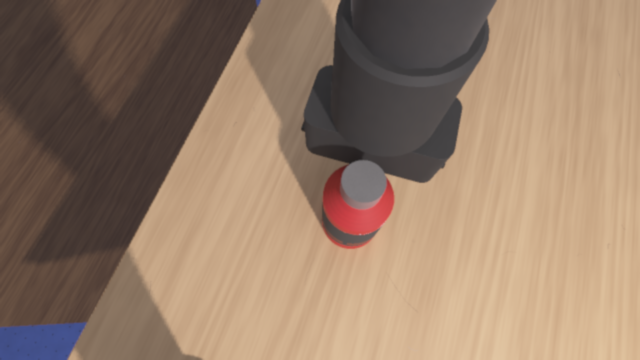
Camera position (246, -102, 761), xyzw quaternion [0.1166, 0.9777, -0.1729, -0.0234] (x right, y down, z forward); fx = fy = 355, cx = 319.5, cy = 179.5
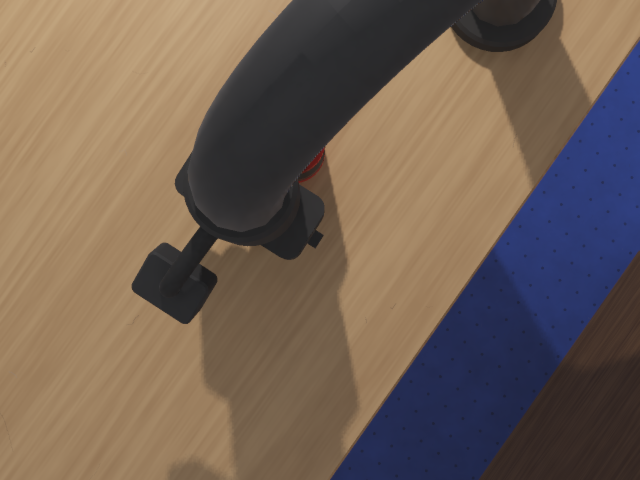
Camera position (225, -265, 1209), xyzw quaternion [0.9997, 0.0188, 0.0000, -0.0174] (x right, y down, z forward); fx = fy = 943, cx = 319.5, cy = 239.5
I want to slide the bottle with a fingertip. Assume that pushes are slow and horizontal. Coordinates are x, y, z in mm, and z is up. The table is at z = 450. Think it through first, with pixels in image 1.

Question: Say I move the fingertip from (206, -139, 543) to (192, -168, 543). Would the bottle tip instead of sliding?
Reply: Center of mass: (354, 207)
Path: (367, 233) to (374, 184)
The push is 93 mm up, and the edge of the base is 25 mm past the center of mass.
Tipping takes table friction over about 0.3, and most tables have more.
Answer: Yes.
